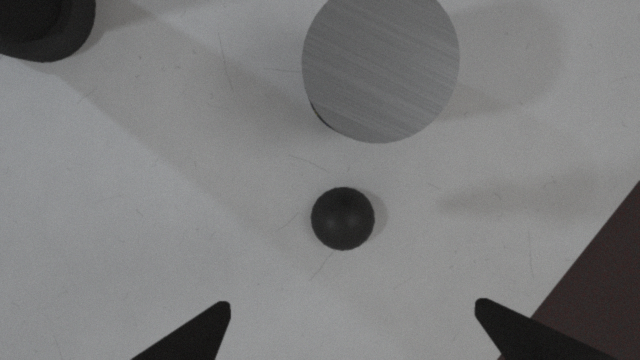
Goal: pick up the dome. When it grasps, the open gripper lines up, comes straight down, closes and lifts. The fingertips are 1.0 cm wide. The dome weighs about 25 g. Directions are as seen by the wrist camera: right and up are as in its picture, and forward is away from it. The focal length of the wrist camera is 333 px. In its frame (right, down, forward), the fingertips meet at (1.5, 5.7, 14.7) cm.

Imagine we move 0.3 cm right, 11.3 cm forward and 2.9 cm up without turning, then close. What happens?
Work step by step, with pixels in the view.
Open fingertips: (272, 216) and (410, 215)
Their height above the table: 2.1 cm
Way in: clear.
The fingers overlap it by 0.6 cm from their tips.
They meet a corner or a slope.
That's too steep for friction to hold.
Answer: It slips out of the fingers as they lift.
